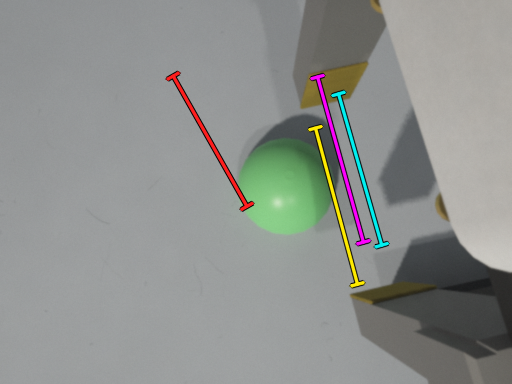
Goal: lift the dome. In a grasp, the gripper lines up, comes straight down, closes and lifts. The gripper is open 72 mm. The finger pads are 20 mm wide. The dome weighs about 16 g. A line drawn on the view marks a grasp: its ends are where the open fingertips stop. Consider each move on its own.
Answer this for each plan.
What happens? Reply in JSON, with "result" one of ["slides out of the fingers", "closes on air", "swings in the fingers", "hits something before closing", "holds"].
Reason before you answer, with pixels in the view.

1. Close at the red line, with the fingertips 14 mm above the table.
Open fingertips: (173, 76) and (246, 206)
Way in: a finger hits the dome at (266, 193).
Answer: {"result": "hits something before closing"}

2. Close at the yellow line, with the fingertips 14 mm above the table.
Open fingertips: (315, 128) and (357, 284)
Way in: clear.
The fingers overlap it by 8 mm from their tips.
They meet a corner or a slope.
That's too steep for friction to hold.
Answer: {"result": "slides out of the fingers"}
